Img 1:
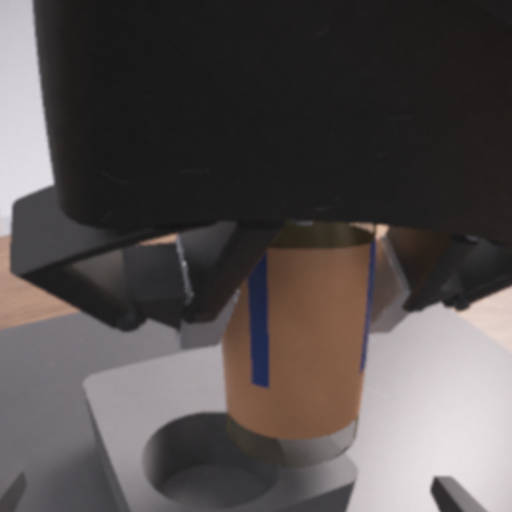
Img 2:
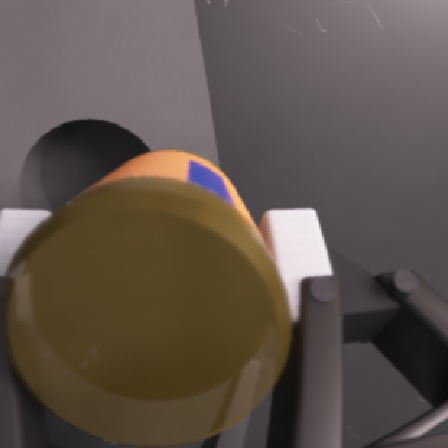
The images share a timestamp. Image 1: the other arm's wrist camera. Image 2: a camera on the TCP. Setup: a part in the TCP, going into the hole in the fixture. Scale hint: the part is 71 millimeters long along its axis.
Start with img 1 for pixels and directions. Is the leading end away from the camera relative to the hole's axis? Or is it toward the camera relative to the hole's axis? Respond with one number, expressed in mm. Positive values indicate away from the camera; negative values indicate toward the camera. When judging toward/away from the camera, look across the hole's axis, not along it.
4

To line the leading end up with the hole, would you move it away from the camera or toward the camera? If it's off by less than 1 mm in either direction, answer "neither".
toward

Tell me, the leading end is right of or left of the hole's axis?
right

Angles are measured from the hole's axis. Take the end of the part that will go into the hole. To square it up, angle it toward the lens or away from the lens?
Away from the lens

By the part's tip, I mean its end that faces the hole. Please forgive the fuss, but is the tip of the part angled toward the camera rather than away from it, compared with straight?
Yes

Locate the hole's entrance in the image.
(213, 454)

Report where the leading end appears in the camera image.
(292, 429)

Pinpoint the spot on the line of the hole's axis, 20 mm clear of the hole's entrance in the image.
(212, 399)

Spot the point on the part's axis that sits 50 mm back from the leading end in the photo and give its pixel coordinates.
(295, 258)

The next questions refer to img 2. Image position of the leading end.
(169, 217)

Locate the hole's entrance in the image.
(90, 193)

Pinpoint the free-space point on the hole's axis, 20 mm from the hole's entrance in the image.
(77, 212)

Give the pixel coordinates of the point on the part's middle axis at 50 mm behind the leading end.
(153, 283)

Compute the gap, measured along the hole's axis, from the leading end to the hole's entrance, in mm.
8 mm

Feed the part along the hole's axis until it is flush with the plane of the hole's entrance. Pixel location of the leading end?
(169, 209)

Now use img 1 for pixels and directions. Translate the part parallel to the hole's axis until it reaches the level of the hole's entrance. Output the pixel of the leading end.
(289, 451)
